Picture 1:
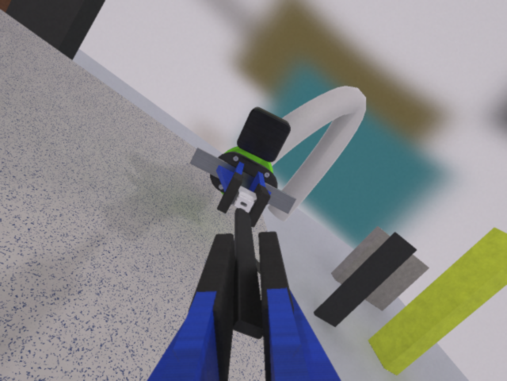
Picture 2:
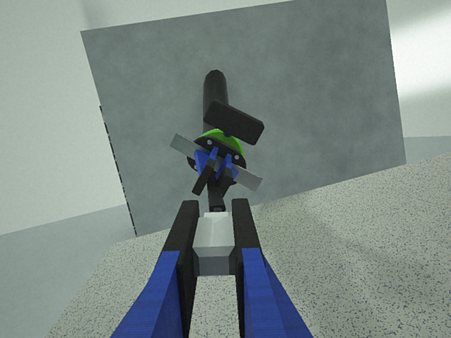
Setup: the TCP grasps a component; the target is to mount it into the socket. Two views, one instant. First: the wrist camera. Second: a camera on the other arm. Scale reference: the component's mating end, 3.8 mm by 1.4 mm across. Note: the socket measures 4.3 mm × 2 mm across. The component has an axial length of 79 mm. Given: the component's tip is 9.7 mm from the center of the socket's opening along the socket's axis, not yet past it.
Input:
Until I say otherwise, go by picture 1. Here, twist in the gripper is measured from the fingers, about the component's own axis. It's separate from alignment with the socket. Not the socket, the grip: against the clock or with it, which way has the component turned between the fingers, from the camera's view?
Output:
with

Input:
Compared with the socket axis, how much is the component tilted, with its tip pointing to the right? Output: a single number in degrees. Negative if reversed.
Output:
-1.7

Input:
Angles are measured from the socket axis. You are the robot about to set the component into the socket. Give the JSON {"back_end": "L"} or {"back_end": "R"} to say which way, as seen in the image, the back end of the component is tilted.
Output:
{"back_end": "R"}

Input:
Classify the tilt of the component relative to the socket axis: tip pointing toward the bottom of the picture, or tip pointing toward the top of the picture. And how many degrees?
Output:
7.9° up

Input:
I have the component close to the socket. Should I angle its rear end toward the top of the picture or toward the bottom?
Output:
Top

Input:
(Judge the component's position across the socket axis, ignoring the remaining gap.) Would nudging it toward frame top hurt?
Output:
No

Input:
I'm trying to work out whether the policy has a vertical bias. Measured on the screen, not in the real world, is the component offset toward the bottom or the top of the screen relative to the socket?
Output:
Bottom

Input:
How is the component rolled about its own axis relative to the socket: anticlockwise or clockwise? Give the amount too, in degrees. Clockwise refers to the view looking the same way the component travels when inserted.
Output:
Unclear from this view: probably between 10.0° clockwise and 18.0° anticlockwise. A closer look or another angle would help.

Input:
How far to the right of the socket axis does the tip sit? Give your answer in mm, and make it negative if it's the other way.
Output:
-1

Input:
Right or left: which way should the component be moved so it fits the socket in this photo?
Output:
right
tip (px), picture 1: [242, 209]
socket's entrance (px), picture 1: [243, 204]
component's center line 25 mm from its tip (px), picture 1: [243, 230]
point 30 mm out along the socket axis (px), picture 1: [243, 218]
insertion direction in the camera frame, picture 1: [-0.03, -0.14, 0.99]
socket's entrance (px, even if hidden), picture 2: [216, 219]
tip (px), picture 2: [218, 212]
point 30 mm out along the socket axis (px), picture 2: [218, 193]
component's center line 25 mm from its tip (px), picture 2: [215, 197]
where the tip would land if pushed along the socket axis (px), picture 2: [217, 222]
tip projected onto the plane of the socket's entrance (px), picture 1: [242, 205]
